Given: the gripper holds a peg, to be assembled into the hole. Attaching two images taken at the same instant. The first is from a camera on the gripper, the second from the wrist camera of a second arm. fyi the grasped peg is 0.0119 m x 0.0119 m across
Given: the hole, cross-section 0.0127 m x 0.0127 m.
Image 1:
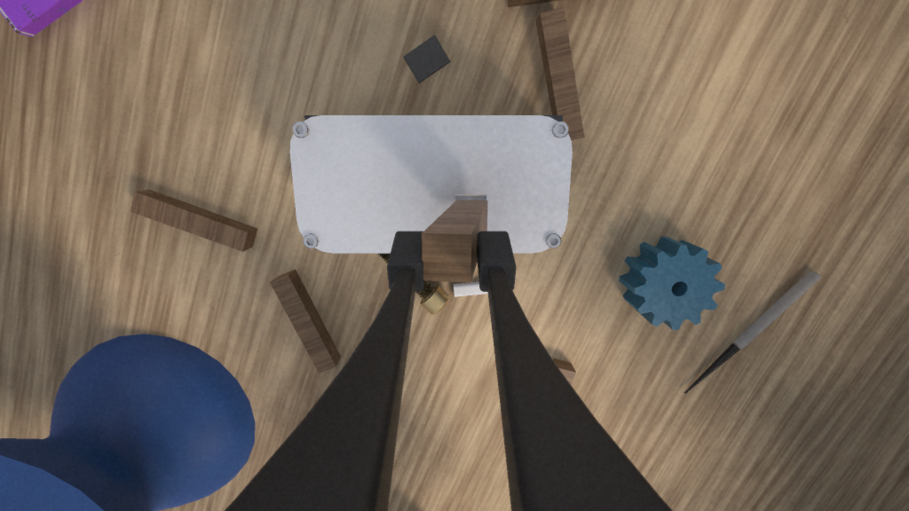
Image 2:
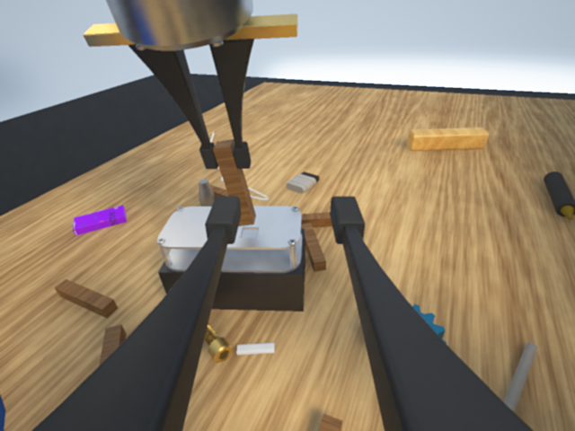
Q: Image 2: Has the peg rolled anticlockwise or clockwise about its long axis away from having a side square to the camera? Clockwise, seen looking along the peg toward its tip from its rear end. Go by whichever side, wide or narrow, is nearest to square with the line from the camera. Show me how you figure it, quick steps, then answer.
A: Across its tip, its midline runs from (240, 221) to (255, 219)
Square to the camera, that would run from (240, 223) to (255, 218)
So it's rolled about 20° clockwise
=> clockwise
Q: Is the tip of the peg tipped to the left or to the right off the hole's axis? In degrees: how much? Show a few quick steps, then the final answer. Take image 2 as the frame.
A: Tip at (247, 220)
50 mm back along its center line: (229, 161)
If it were straight, that would be at (238, 161)
The difference has a component of 9.9 px to the left
At about 1.48 px/mm, that's 9.9 / 1.48 = 6.7 mm
Its rear end leans asin(6.7 / 50) = 8° that way, so its tip points to the right
=> 8° right
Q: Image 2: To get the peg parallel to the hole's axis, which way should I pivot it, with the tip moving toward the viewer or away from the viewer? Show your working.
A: If it were straight, the peg would be seen about 55° from end-on
It's seen about 57° from end-on
Its rear end leans 57 - 55 = 2° away from the viewer, so its tip points toward the viewer
=> away
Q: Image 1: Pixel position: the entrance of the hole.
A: (471, 211)
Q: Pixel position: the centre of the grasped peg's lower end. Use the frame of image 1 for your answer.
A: (472, 215)
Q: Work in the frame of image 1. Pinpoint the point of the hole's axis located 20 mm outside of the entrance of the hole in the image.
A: (473, 219)
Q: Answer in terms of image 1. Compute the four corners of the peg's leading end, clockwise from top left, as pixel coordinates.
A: (456, 199), (487, 200), (487, 231), (456, 230)
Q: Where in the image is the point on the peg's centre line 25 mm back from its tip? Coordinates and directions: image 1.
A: (464, 227)
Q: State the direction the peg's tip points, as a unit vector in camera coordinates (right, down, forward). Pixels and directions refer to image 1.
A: [0.14, -0.25, 0.96]
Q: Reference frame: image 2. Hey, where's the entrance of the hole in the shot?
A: (249, 232)
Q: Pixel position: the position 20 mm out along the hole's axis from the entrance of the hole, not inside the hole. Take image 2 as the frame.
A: (246, 211)
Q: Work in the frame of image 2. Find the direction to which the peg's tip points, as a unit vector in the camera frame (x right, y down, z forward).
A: [0.19, 0.81, 0.55]
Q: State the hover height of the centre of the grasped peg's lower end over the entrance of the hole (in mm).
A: 11.3
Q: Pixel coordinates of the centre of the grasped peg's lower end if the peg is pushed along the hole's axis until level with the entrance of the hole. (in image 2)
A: (249, 232)
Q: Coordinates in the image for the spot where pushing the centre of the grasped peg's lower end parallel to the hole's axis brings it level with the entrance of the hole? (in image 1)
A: (471, 211)
